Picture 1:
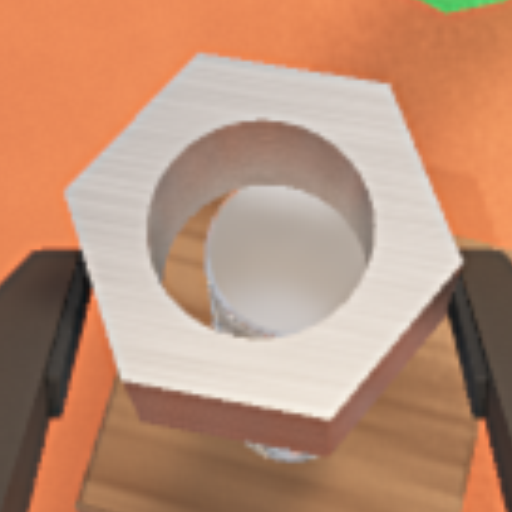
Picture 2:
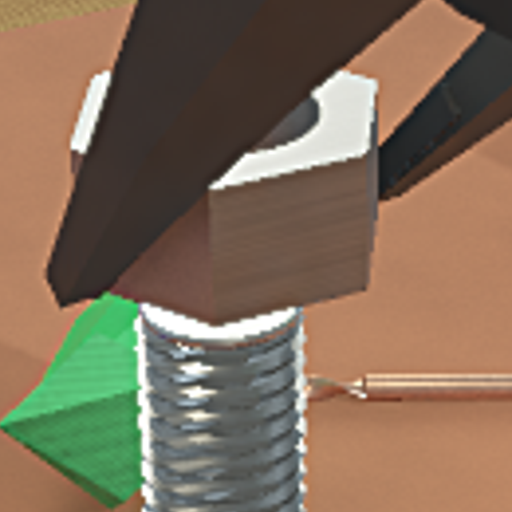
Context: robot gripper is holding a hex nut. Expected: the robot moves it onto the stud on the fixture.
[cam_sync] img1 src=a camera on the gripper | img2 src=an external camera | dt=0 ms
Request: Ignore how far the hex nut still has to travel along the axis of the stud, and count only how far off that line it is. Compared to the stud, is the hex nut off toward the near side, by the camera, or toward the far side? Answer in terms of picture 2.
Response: Toward the near side, 7.1 mm.
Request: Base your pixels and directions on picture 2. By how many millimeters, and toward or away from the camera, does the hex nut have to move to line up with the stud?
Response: 7.1 mm away from the camera.
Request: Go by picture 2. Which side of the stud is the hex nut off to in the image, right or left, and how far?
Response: Right, 1.6 mm
